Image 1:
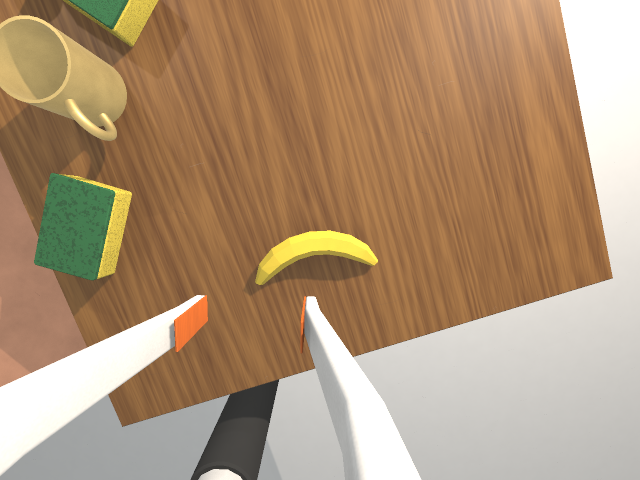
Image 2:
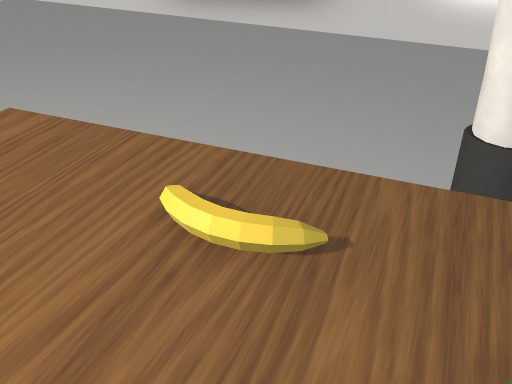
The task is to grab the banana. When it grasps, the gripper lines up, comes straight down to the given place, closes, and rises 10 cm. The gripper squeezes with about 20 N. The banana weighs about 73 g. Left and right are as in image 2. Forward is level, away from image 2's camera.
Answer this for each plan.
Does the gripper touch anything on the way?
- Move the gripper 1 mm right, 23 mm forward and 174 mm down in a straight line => No
